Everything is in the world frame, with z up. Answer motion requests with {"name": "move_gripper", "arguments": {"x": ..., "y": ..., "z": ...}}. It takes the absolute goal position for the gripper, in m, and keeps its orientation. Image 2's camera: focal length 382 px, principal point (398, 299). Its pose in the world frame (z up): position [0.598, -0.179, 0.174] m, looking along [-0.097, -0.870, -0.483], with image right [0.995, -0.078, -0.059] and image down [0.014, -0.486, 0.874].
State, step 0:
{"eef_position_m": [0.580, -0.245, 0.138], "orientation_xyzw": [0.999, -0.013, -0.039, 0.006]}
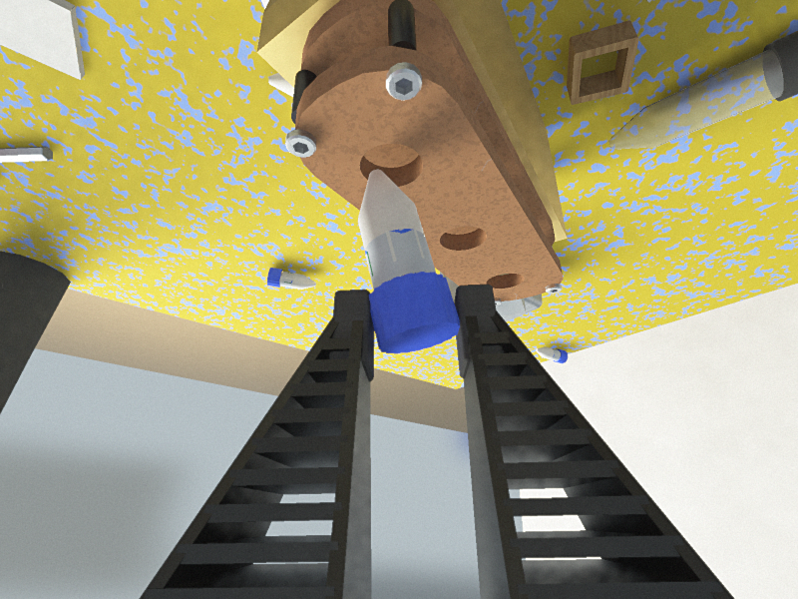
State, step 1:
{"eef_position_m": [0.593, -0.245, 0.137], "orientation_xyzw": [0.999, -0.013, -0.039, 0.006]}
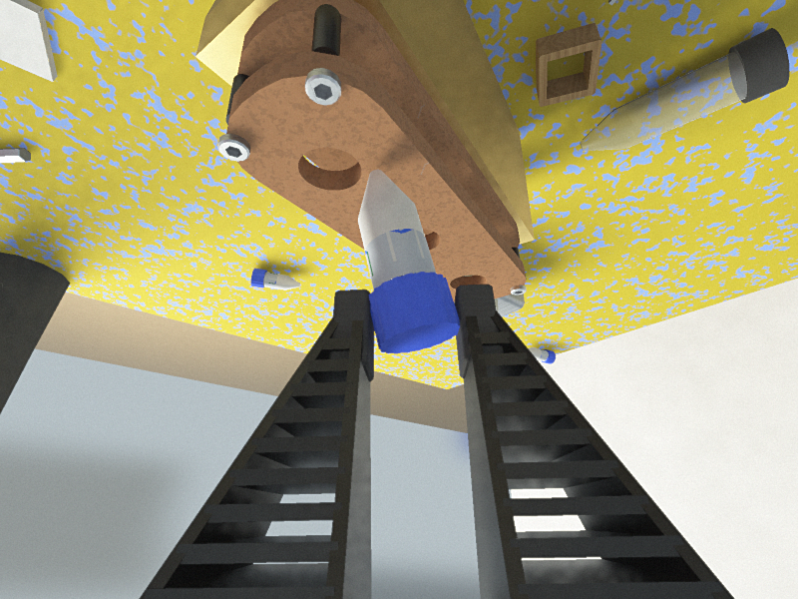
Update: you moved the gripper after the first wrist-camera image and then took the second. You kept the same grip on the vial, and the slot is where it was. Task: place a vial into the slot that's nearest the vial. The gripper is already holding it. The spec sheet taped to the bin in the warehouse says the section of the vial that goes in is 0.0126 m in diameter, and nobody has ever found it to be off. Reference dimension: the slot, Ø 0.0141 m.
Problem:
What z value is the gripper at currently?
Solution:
0.137

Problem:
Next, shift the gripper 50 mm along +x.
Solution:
{"name": "move_gripper", "arguments": {"x": 0.643, "y": -0.245, "z": 0.137}}

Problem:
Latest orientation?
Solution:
[0.999, -0.013, -0.039, 0.006]
